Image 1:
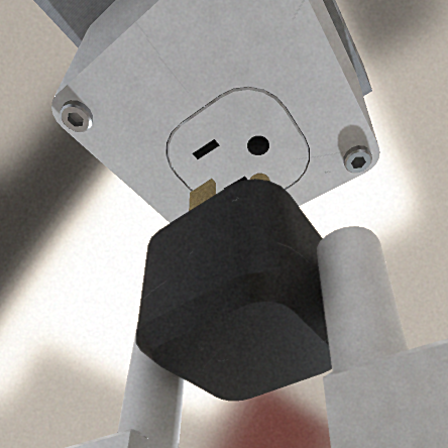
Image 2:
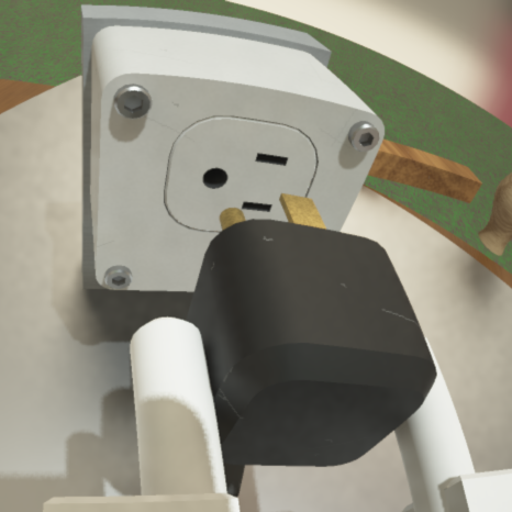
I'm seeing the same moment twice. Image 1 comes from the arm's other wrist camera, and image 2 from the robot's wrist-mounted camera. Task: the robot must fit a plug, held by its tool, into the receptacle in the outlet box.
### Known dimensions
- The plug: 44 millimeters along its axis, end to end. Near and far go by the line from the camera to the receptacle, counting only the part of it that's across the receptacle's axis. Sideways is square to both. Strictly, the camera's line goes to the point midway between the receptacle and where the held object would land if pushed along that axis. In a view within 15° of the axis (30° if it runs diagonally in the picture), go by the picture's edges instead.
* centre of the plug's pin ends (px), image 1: (237, 194)
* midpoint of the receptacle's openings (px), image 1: (238, 157)
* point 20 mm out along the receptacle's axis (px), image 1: (237, 213)
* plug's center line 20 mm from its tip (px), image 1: (241, 256)
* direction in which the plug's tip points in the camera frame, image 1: [-0.05, -0.79, 0.61]
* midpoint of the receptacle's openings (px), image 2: (241, 181)
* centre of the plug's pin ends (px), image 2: (260, 219)
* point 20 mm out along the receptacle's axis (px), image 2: (269, 243)
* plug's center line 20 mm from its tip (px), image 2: (285, 297)
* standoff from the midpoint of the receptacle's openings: 13 mm
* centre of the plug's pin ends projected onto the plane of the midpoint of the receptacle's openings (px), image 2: (242, 180)
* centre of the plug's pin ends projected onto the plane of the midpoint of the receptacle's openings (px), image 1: (238, 158)

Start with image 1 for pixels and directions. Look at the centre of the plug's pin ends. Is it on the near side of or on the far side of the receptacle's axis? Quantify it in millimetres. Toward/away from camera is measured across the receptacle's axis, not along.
0 mm

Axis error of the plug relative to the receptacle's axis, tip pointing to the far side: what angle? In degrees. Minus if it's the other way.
2.1

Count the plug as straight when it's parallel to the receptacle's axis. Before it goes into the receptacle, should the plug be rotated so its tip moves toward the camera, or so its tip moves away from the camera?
It should be rotated so its tip moves toward the camera.

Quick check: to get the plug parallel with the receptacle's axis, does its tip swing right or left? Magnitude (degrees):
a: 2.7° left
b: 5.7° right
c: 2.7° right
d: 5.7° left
c

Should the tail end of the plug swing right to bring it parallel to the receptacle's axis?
no

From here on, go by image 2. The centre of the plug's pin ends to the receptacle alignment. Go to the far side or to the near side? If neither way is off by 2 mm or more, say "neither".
neither

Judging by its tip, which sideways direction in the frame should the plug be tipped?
Left

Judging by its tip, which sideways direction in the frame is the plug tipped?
Right
